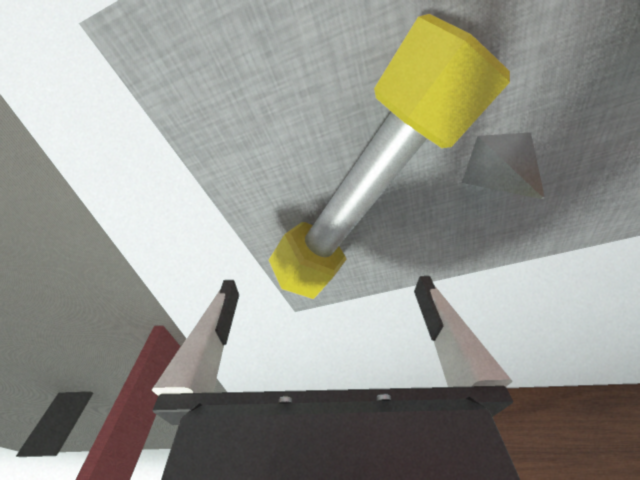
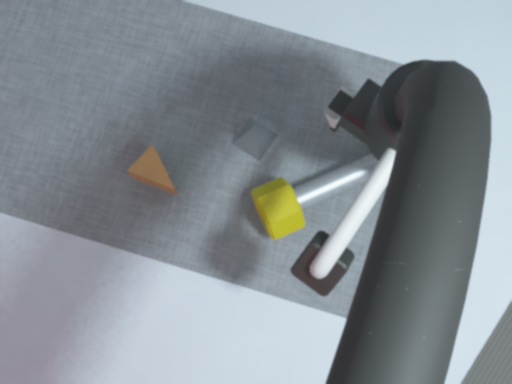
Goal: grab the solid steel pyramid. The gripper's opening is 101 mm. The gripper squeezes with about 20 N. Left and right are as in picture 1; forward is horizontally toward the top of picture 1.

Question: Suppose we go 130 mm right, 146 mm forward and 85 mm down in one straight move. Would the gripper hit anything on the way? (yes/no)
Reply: yes
